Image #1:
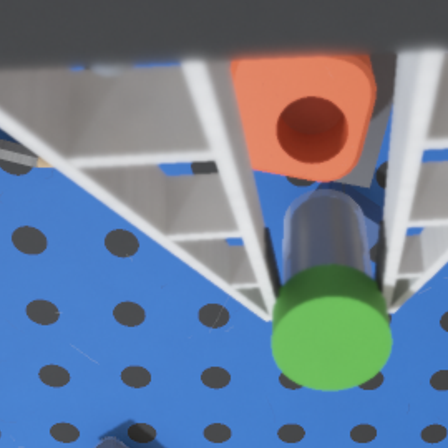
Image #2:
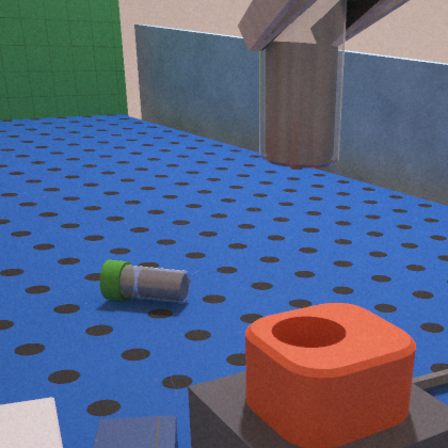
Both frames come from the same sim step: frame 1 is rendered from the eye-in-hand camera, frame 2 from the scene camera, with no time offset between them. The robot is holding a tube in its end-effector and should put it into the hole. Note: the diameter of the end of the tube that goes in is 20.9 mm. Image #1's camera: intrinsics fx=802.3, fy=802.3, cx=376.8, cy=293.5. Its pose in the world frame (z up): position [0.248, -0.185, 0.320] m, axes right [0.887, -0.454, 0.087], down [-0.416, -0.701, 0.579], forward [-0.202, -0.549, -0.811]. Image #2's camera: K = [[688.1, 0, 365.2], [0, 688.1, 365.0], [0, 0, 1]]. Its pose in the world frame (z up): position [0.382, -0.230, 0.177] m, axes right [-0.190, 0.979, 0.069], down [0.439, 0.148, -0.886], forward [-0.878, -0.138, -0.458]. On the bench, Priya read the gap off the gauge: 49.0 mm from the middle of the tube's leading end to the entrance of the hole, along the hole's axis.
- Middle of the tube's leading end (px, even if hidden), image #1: (324, 223)
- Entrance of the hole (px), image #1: (312, 131)
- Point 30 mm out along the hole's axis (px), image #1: (314, 176)
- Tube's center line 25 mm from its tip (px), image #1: (327, 277)
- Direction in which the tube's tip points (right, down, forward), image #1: [-0.09, -0.58, 0.81]
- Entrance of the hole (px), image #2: (309, 331)
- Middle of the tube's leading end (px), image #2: (299, 160)
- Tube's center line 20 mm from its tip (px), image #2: (301, 79)
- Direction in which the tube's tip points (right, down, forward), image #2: [-0.07, 0.89, 0.46]
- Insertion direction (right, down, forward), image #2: [-0.07, 0.89, 0.46]
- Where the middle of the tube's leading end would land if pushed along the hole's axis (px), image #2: (295, 329)
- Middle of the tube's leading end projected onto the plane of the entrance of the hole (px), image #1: (318, 142)
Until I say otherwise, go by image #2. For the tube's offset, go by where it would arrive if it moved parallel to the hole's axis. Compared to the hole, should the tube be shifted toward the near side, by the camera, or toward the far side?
Toward the near side, 1.2 mm.
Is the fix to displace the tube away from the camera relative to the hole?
No
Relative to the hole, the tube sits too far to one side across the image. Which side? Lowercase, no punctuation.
left
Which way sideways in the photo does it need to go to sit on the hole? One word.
right
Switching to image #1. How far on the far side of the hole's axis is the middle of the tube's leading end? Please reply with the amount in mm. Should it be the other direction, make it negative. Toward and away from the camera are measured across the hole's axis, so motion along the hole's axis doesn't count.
3.9
